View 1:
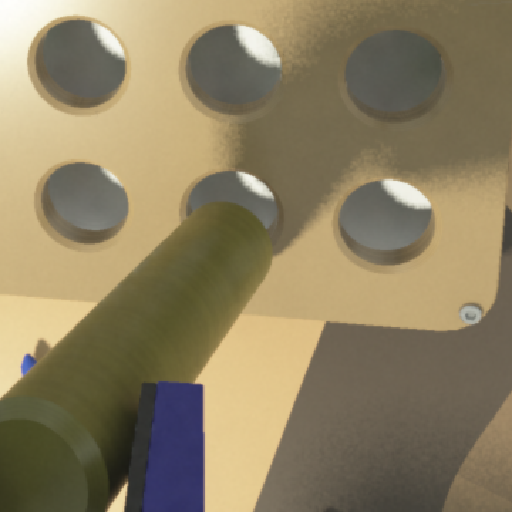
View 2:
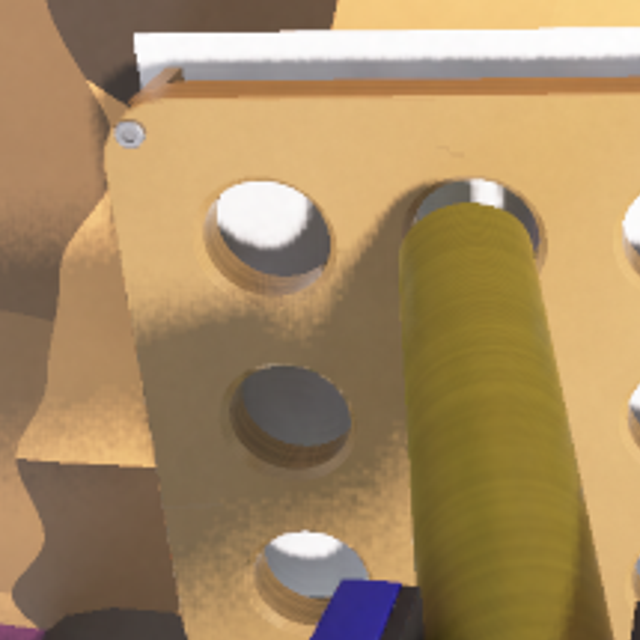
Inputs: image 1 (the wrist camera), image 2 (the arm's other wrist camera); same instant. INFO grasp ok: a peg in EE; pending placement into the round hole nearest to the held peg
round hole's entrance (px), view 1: [231, 216]
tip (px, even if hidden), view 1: [228, 244]
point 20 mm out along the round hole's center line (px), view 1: [223, 263]
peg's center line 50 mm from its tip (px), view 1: [141, 348]
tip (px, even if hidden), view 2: [465, 251]
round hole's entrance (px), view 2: [474, 242]
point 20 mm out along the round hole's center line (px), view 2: [453, 306]
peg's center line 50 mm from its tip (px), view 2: [496, 493]
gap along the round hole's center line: 7.9 mm
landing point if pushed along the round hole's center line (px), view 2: [472, 227]
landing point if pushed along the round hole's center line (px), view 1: [231, 226]
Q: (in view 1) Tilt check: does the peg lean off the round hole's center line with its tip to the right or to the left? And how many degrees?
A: right, 13°
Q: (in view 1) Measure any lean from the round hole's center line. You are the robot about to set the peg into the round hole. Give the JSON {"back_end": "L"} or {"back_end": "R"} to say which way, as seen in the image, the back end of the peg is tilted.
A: {"back_end": "L"}
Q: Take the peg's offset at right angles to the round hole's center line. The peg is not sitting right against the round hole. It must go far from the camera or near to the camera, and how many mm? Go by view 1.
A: Near to the camera, by 2.5 mm.
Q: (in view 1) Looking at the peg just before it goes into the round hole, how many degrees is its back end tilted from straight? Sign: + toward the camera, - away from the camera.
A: +7°
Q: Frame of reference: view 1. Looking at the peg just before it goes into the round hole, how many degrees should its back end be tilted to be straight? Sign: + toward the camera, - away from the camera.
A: -7°
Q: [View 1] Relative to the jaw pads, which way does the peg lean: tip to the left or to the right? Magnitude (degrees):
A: right, 16°
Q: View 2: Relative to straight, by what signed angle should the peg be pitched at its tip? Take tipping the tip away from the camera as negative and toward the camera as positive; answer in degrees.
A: -3°
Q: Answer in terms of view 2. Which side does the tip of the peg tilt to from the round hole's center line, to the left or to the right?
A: left
